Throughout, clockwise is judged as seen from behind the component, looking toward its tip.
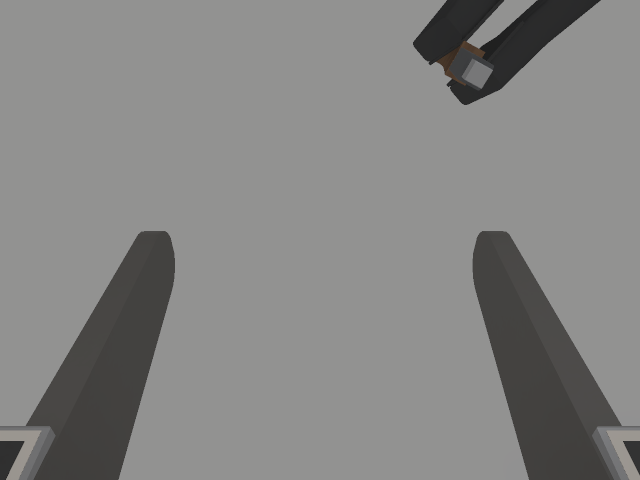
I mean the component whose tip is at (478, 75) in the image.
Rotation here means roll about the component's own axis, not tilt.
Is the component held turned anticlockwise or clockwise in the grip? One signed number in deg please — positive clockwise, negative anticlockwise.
20
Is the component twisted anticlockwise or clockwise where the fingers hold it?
Clockwise
